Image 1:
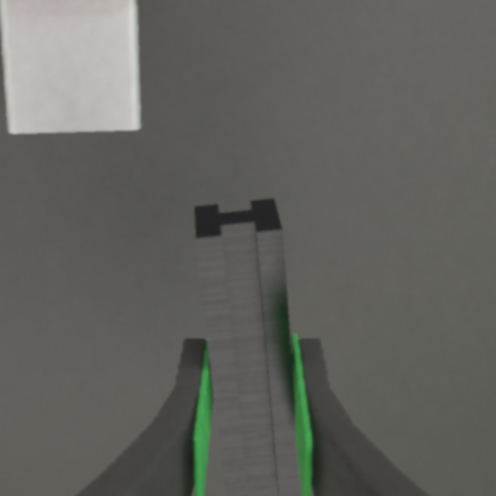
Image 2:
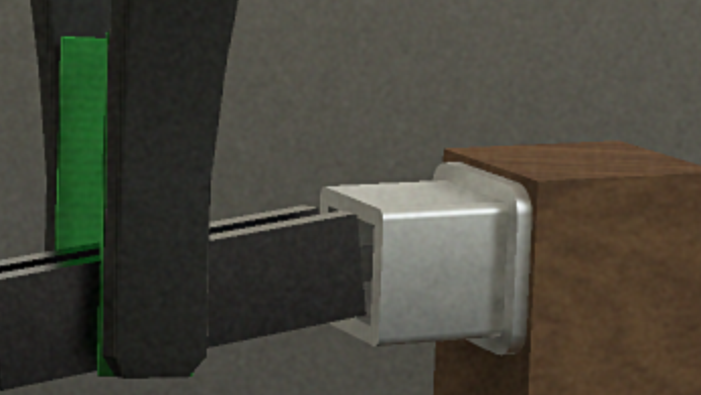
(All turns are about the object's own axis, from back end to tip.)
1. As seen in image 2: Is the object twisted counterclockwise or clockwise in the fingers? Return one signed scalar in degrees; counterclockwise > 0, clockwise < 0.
-4
